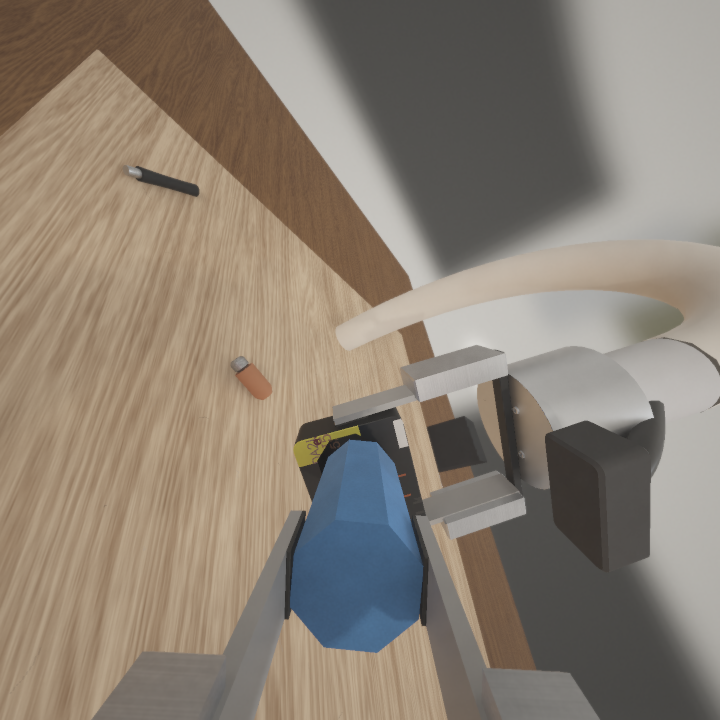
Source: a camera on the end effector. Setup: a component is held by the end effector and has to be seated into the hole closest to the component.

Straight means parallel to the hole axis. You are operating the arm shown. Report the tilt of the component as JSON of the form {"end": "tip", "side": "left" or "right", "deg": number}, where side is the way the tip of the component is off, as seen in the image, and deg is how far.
{"end": "tip", "side": "right", "deg": 3}
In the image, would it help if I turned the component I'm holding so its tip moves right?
No
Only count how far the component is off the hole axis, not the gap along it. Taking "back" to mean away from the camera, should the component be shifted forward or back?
back
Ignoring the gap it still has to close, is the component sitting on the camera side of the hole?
Yes
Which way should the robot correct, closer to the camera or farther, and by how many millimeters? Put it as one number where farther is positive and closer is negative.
+1.4 mm
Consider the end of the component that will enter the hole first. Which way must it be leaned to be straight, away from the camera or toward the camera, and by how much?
Toward the camera, 13°
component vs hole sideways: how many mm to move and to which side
4.8 mm, left
